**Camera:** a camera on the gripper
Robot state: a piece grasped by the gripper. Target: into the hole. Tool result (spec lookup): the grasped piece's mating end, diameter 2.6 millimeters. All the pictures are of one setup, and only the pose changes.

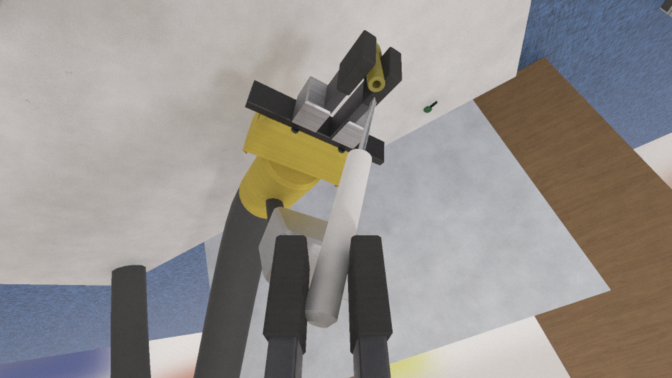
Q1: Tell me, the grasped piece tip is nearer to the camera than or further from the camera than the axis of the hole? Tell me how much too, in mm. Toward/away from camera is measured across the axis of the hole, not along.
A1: Nearer, 0.6 mm
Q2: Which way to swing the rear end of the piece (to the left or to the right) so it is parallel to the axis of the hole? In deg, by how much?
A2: Right, 14 degrees
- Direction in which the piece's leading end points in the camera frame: [0.22, -0.77, 0.60]
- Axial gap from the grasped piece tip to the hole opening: 10.7 mm

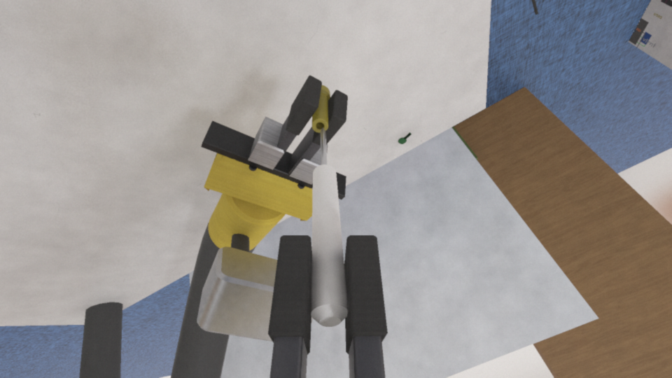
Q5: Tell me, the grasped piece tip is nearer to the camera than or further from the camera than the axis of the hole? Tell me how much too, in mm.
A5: Further, 0.7 mm
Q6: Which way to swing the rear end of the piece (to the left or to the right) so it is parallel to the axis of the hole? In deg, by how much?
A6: Left, 1 degree
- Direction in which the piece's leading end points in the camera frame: [-0.06, -0.63, 0.77]
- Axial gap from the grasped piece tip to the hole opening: 0.2 mm

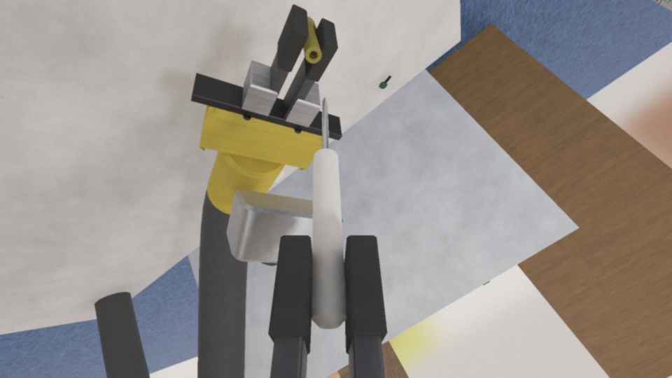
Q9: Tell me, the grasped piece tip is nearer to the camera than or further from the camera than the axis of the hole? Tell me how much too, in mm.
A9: Further, 8.1 mm
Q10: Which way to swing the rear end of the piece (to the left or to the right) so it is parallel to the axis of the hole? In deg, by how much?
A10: Right, 8 degrees
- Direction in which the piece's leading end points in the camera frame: [-0.04, -0.78, 0.63]
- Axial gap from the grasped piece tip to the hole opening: 23.6 mm

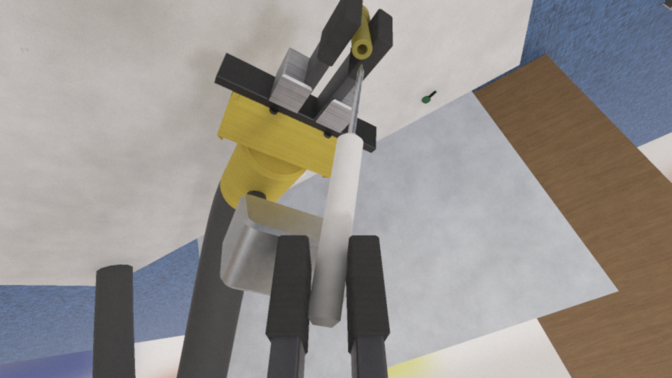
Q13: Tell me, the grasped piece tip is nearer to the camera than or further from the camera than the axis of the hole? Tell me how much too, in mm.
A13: Further, 4.6 mm
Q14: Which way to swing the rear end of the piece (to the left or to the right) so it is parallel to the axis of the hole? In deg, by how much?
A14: Right, 11 degrees
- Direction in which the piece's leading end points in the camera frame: [0.14, -0.89, 0.43]
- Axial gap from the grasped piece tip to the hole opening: 2.6 mm

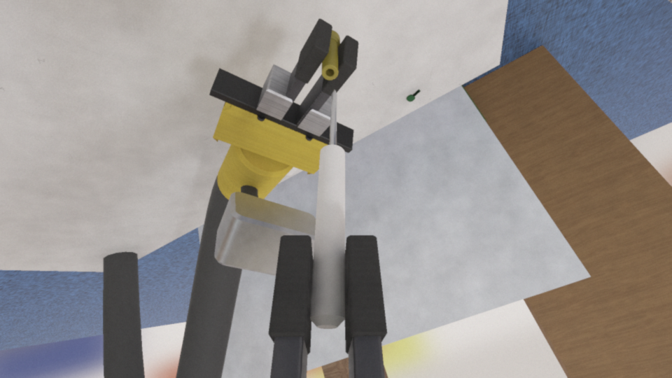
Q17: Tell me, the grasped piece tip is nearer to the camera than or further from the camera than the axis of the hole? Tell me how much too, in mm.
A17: Nearer, 1.9 mm
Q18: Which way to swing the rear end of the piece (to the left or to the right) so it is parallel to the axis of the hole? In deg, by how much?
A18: Right, 1 degree
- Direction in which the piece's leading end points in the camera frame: [0.01, -0.81, 0.58]
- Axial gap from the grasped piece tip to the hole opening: 16.5 mm

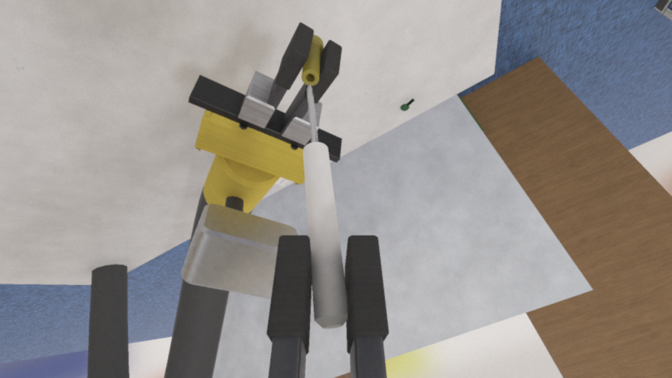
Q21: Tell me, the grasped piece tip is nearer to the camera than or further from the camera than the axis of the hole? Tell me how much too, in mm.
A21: Nearer, 2.6 mm
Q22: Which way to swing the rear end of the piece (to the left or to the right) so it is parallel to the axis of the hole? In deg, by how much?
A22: Left, 7 degrees
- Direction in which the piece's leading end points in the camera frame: [-0.12, -0.83, 0.54]
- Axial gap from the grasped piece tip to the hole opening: 8.9 mm
